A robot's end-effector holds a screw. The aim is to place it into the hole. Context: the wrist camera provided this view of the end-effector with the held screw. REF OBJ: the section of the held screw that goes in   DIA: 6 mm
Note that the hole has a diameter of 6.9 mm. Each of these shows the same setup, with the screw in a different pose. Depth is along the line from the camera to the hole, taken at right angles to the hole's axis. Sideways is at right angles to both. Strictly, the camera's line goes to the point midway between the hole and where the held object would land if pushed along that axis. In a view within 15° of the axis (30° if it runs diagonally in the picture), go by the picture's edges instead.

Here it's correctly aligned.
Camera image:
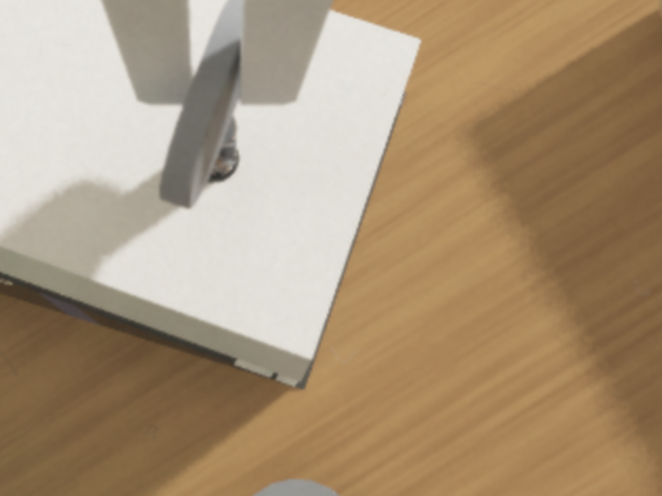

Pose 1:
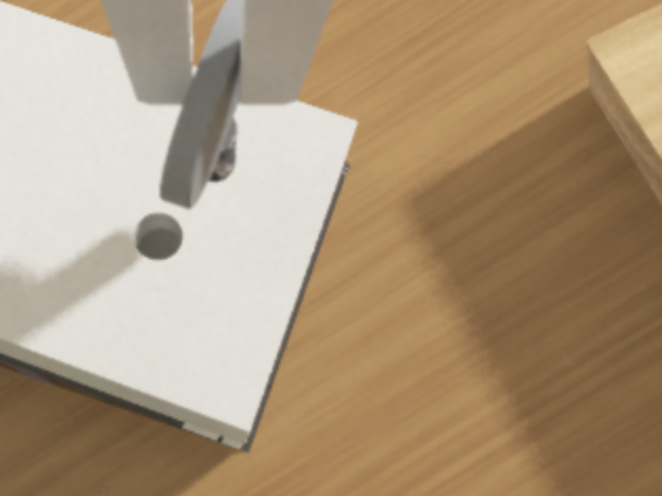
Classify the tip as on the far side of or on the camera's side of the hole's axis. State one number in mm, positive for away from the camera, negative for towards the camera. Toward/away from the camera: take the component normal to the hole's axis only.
6.6

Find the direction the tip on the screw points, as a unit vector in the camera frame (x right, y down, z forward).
[0.03, 0.32, 0.95]

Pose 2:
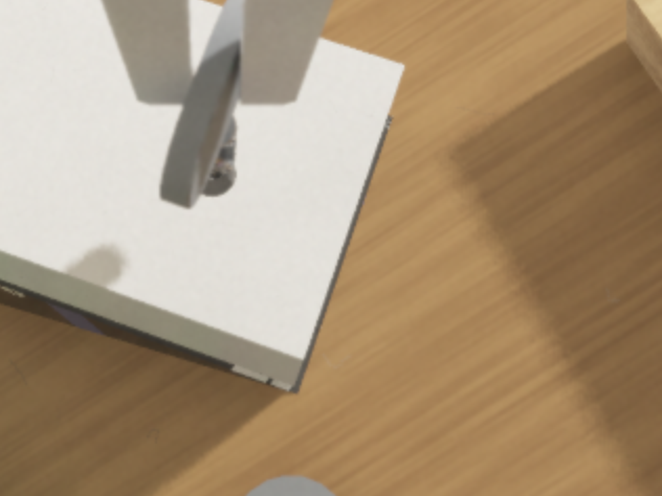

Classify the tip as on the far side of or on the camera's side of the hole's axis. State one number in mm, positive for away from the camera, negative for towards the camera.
-2.2

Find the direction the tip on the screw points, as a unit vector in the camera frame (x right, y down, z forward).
[0.03, 0.29, 0.96]

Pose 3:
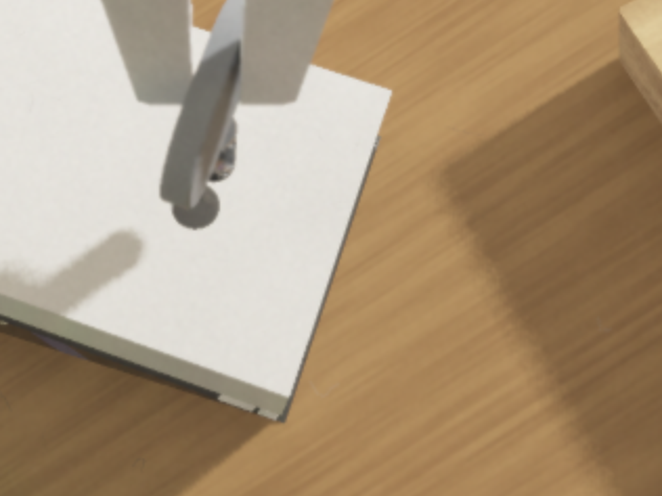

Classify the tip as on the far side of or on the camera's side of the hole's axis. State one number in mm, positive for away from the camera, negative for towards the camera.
2.8

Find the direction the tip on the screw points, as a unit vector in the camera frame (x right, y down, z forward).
[0.03, 0.32, 0.95]

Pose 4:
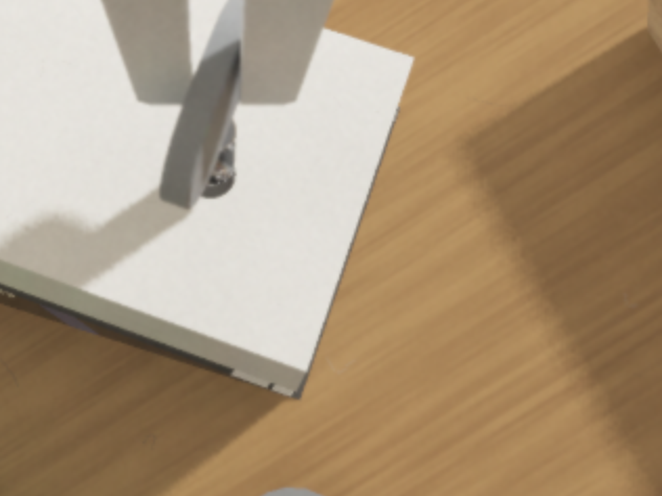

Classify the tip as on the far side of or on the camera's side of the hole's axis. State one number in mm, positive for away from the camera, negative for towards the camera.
0.0

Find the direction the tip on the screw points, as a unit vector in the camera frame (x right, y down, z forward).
[0.02, 0.33, 0.94]

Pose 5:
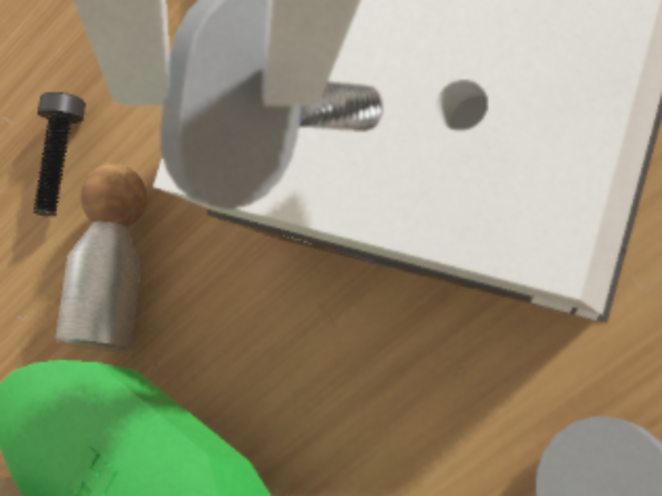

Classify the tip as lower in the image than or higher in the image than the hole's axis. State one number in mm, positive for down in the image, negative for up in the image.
2.1

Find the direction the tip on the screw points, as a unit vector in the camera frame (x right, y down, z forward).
[0.80, 0.03, 0.60]

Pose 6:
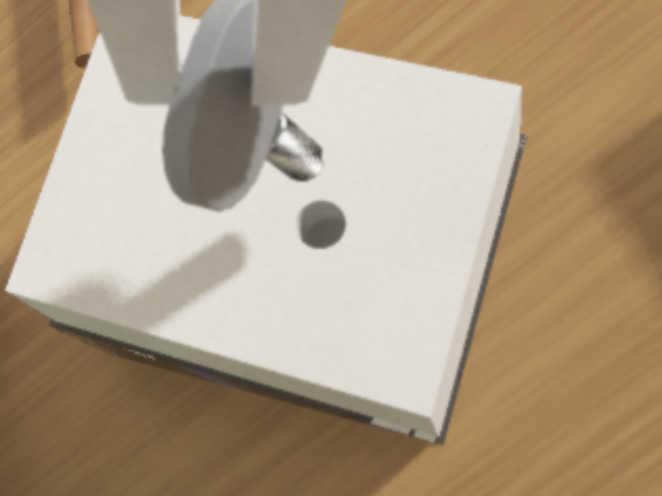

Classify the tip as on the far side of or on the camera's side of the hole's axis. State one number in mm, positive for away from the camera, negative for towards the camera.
5.4

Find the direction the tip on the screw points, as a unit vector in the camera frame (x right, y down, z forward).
[0.48, 0.32, 0.82]

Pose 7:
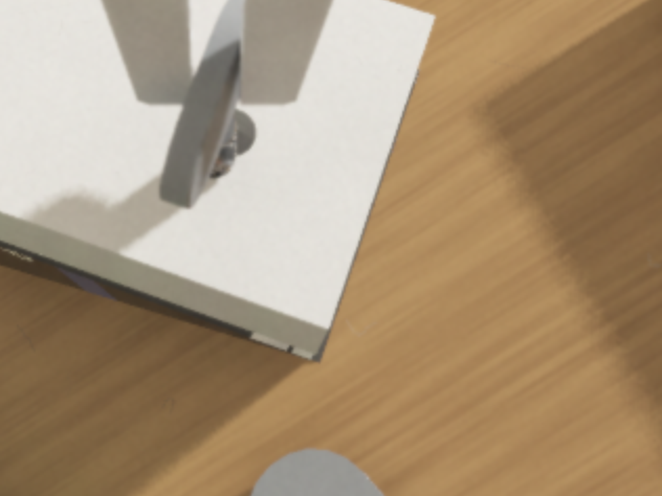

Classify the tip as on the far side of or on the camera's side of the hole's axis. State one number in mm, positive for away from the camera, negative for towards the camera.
-4.1

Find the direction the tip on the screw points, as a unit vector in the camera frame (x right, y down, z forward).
[0.03, 0.29, 0.96]
